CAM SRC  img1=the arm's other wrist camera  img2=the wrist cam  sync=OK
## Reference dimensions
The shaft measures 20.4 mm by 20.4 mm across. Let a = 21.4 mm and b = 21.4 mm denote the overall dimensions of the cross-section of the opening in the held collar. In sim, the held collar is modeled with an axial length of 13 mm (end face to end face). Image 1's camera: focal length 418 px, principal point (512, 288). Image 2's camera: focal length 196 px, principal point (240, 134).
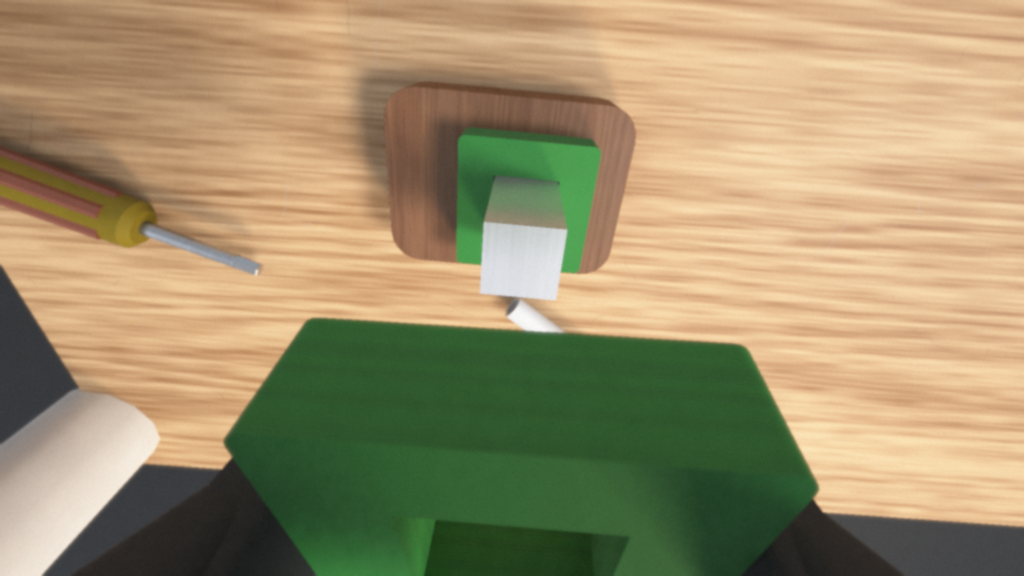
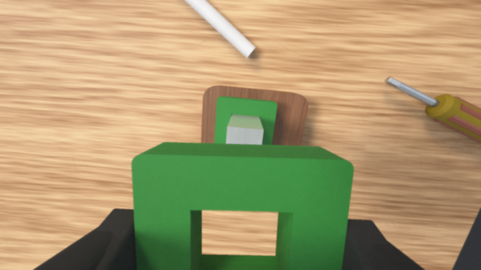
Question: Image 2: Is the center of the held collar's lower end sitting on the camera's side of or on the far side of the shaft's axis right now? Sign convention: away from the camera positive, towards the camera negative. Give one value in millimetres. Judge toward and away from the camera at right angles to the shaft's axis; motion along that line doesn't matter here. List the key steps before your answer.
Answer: Image 2: leading end at (239, 221), shaft at (243, 145)
Image 1: leading end at (516, 454), shaft at (521, 263)
Let g be the gap along the axis, d the offset away from image 2's camera, and s the offset to the right in image 2
s ≈ -0.2 mm
In image 2 it looks 21.4 mm out along the axis: 0.32 g + 0.95 d = 21.4
In image 1 it looks 24.8 mm out along the axis: 0.46 g - 0.89 d - 0.01 s = 24.8
Solving: g = 59.0 mm, d = 2.6 mm
Answer: +2.6

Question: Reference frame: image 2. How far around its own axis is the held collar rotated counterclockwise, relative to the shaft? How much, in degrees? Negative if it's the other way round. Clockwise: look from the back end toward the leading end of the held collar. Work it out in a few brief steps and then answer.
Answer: Across its leading end, its midline runs from (160, 219) to (318, 222)
Matched to the shaft, that would run from (160, 214) to (317, 227)
So it's rolled about 4° counterclockwise
Answer: +4

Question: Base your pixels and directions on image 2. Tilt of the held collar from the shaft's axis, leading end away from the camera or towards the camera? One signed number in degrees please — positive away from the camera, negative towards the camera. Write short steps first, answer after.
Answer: Leading end at (239, 221)
10 mm back along its center line: (240, 246)
If it were straight, that would be at (238, 250)
The difference has a component of 4.1 px towards the camera
At about 3.46 px/mm, that's 4.1 / 3.46 = 1.2 mm
Its back end leans asin(1.2 / 10) = 7° that way, so its leading end points away from the camera
Answer: +7
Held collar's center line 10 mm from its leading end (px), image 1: (510, 537)
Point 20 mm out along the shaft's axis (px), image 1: (520, 305)
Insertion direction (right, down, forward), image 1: [0.04, -0.51, 0.86]
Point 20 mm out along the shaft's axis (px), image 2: (243, 158)
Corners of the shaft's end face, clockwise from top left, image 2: (227, 126), (263, 129), (259, 163), (224, 160)
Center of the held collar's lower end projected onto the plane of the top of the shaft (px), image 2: (243, 149)
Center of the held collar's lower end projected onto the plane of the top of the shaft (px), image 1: (522, 253)

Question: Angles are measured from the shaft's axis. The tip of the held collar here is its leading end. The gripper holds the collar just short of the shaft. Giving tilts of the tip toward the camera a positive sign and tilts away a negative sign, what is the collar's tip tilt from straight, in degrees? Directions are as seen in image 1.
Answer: +7°

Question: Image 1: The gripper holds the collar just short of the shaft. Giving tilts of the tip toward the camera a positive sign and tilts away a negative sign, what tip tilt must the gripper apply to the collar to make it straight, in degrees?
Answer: -7°
